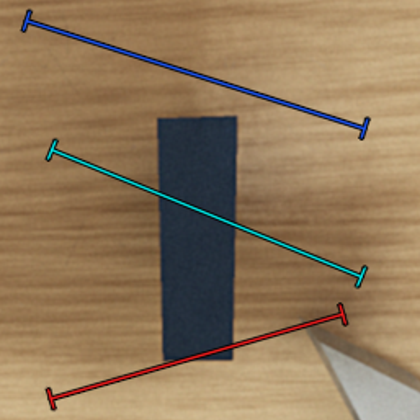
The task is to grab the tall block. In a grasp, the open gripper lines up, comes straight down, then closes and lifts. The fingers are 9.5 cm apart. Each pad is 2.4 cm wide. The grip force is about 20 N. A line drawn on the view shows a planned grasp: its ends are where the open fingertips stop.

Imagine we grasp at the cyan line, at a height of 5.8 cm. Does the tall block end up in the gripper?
Yes
